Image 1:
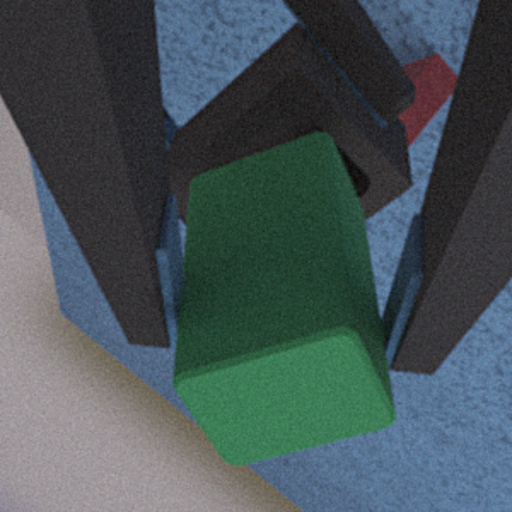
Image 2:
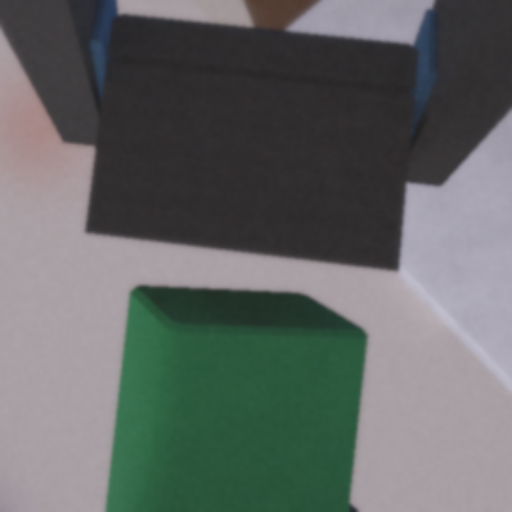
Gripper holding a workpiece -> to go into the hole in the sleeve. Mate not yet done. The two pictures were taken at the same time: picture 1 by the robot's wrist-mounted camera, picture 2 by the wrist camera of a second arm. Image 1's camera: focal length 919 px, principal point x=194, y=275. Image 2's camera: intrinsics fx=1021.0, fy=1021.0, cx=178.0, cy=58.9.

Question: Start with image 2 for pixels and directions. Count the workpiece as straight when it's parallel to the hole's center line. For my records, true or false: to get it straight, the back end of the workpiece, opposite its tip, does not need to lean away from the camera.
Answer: True
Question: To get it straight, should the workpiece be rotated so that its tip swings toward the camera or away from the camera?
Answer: Away from the camera
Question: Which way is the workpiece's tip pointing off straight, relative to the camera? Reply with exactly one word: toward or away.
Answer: toward
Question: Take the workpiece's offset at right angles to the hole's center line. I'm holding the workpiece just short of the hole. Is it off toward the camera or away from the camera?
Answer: It's off toward the camera.
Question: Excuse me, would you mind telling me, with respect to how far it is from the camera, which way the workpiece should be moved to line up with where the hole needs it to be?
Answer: Farther from the camera
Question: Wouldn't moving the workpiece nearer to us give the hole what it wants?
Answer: No
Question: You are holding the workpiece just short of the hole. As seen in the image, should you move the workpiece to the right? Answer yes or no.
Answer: No
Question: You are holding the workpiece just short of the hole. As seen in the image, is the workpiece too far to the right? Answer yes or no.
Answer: Yes
